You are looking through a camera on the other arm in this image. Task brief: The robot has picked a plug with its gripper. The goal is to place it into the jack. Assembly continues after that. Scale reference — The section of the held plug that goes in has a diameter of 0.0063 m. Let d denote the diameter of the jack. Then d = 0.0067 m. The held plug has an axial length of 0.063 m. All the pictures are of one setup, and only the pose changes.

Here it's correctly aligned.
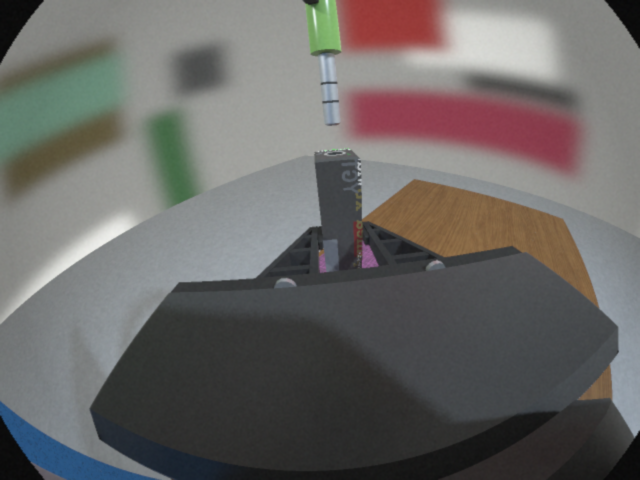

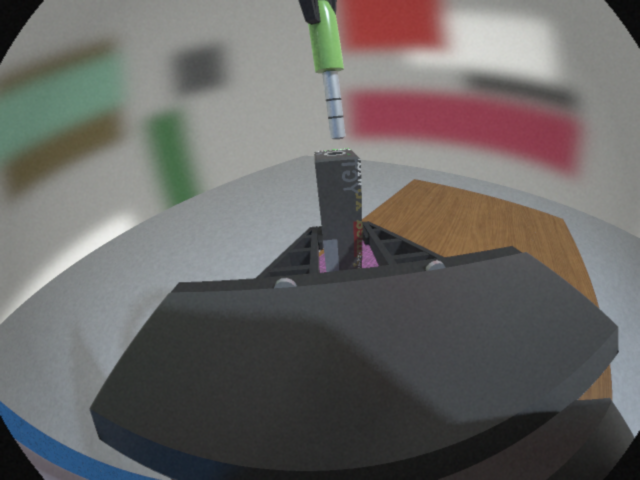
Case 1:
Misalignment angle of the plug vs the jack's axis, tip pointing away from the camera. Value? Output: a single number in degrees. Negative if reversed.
-1
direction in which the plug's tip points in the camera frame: [0.13, 0.85, 0.51]

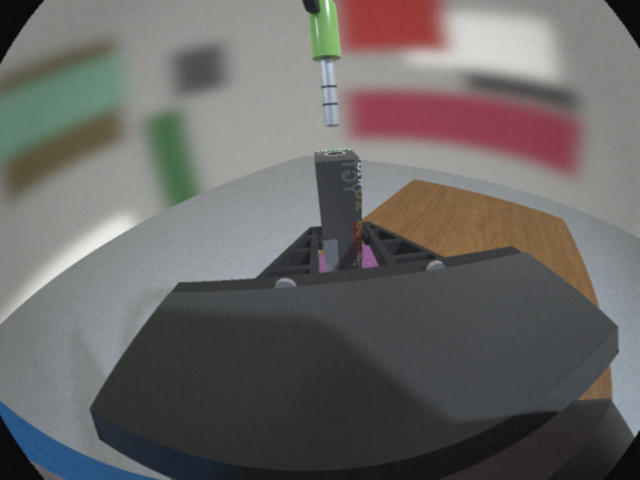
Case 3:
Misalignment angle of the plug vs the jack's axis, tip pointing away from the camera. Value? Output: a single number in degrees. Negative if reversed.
-2
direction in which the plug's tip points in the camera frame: [0.08, 0.86, 0.50]

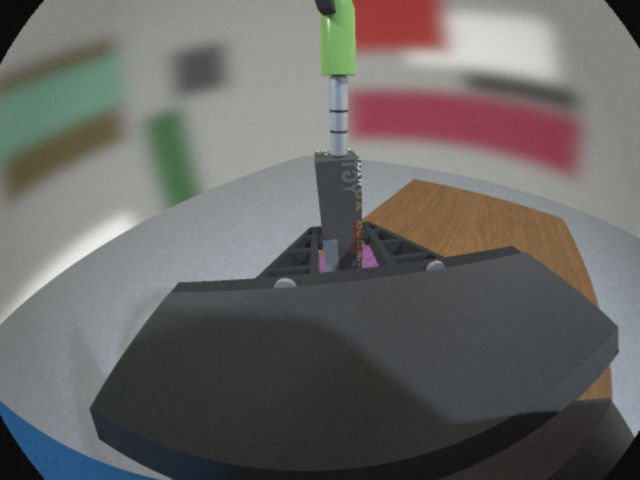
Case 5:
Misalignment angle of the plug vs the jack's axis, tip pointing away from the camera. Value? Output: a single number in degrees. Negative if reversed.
5
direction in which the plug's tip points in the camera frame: [0.02, 0.80, 0.60]

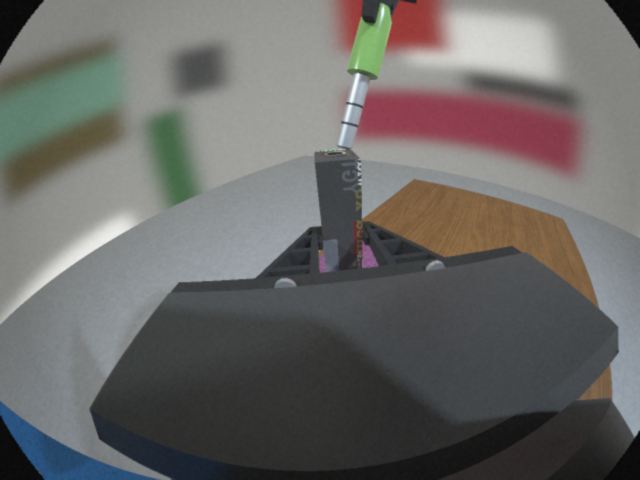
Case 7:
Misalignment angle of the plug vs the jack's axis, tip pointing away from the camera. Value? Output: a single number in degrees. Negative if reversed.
-7
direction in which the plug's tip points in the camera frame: [-0.22, 0.88, 0.43]

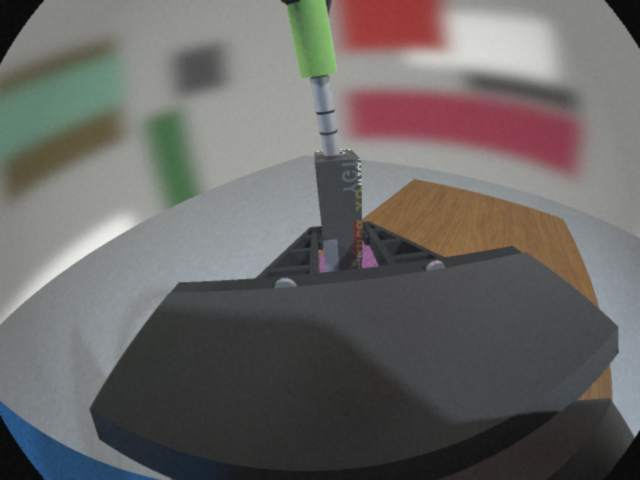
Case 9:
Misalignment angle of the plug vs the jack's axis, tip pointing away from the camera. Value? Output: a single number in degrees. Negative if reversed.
14
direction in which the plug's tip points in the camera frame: [0.15, 0.70, 0.70]

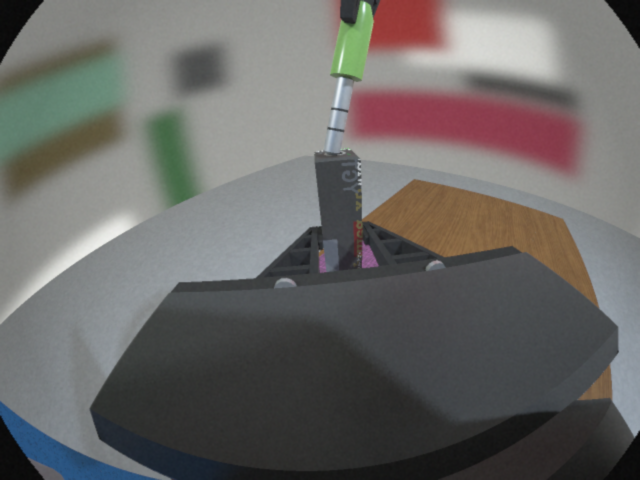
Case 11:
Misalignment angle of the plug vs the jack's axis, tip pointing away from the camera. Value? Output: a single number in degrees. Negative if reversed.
-3
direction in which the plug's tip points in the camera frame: [-0.17, 0.86, 0.48]

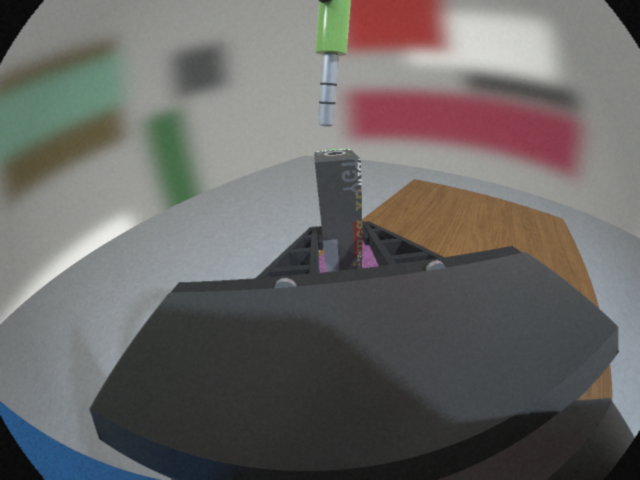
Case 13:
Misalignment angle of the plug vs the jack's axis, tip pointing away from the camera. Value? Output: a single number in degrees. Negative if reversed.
4
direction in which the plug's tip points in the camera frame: [-0.06, 0.81, 0.58]
